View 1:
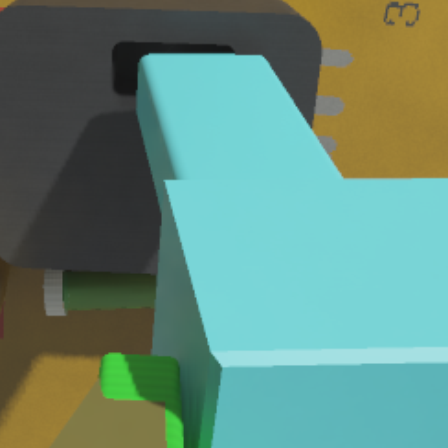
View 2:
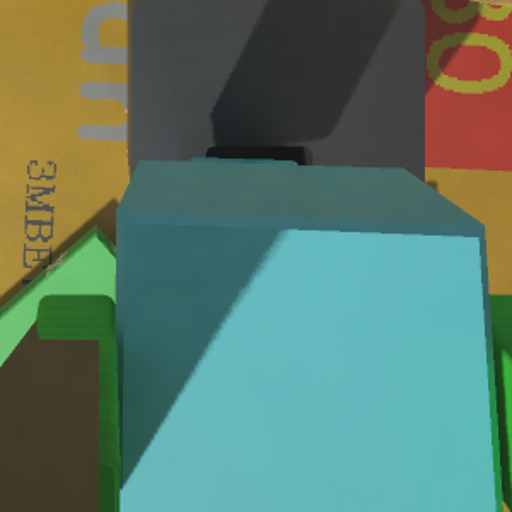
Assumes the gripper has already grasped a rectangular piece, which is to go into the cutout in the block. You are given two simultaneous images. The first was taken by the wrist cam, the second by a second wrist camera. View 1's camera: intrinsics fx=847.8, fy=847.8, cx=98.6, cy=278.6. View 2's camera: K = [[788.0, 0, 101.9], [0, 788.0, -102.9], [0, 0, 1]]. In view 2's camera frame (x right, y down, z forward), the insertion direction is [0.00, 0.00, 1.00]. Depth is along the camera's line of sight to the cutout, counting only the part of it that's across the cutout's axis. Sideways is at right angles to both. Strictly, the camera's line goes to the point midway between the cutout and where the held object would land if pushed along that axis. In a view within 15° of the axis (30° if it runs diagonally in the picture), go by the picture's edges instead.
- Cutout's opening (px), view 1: (172, 76)
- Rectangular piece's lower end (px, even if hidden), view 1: (200, 85)
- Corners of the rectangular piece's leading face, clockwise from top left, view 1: (143, 57), (261, 57), (254, 112), (140, 112)
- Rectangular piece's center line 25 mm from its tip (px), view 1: (220, 133)
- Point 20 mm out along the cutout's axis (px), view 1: (174, 95)
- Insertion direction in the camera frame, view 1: [0.06, -0.41, 0.91]
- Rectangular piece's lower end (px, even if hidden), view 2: (243, 189)
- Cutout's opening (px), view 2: (259, 174)
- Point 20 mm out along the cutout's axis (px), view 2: (276, 205)
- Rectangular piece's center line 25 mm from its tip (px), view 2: (249, 212)
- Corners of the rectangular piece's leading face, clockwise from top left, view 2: (191, 161), (295, 164), (296, 217), (191, 213)
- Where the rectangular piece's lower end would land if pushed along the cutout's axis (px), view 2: (236, 175)
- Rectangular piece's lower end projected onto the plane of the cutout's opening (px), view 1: (198, 77)
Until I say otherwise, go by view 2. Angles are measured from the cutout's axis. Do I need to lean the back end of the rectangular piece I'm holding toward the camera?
No.
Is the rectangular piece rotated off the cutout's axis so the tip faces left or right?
Right
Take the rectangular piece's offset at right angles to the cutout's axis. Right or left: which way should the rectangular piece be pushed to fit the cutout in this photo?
It should be pushed to the right.
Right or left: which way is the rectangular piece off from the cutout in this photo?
It's off to the left.
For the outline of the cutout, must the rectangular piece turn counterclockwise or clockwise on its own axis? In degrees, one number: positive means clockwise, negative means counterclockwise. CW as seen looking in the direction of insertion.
0.0
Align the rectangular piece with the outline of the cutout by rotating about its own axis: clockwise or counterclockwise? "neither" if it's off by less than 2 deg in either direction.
neither
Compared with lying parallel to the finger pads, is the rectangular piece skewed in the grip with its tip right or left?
Right
